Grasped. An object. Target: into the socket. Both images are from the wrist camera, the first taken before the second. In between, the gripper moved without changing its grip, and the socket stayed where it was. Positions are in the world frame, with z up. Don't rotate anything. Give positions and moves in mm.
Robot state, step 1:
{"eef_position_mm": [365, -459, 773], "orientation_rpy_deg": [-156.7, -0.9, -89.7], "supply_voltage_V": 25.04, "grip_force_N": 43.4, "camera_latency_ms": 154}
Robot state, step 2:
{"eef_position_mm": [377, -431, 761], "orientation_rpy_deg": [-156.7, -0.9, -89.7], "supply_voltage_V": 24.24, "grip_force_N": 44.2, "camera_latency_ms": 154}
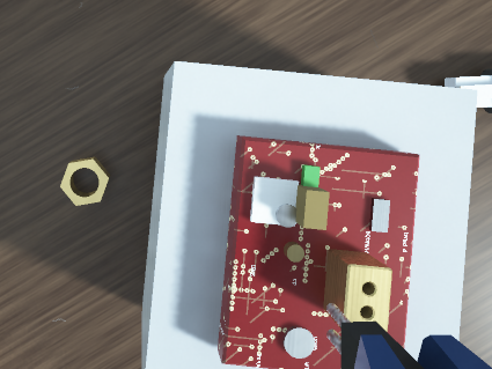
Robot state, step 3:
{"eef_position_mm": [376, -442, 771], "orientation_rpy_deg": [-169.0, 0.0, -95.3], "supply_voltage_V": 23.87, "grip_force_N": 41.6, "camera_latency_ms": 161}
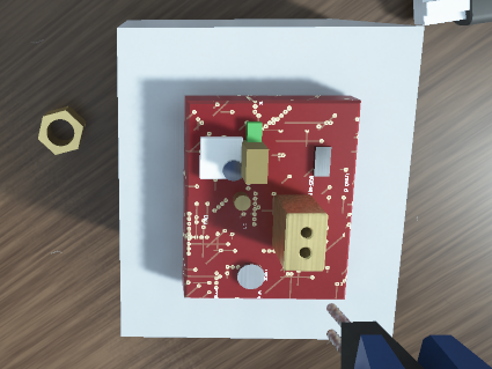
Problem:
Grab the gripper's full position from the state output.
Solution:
[376, -442, 771]
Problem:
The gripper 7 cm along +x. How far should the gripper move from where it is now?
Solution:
[70, 0, 0]
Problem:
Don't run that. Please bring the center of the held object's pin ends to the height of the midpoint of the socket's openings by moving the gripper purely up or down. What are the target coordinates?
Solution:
[376, -442, 749]
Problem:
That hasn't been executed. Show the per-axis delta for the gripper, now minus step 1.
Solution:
[11, 17, -2]
